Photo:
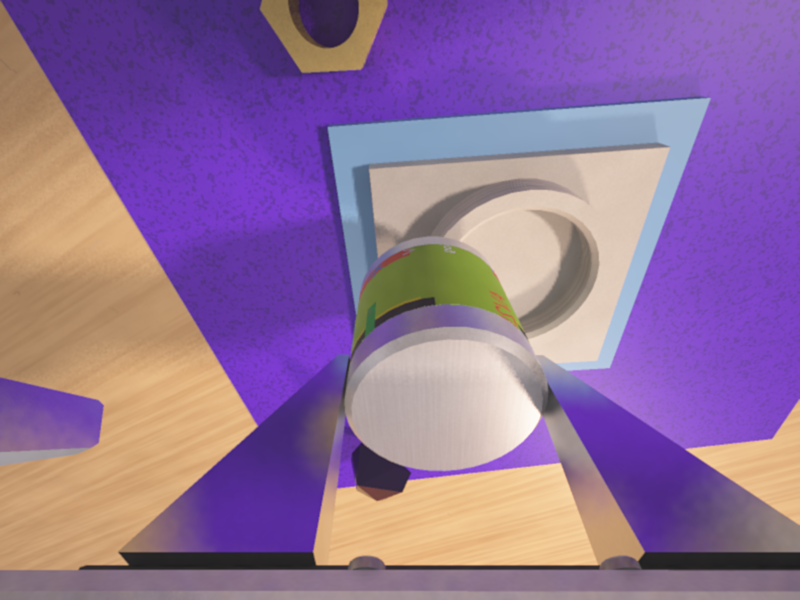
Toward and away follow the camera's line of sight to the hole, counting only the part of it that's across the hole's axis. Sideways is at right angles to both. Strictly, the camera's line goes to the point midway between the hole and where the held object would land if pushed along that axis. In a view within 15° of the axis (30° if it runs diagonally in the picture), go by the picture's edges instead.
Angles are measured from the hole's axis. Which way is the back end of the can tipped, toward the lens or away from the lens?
Toward the lens
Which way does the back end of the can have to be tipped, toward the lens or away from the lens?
Away from the lens
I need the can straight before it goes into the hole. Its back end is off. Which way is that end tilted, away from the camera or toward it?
Toward the camera.
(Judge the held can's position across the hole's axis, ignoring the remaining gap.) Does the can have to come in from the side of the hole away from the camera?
No
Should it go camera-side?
No.
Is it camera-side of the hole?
Yes.
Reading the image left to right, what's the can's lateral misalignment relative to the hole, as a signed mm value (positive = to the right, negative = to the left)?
-34.1 mm
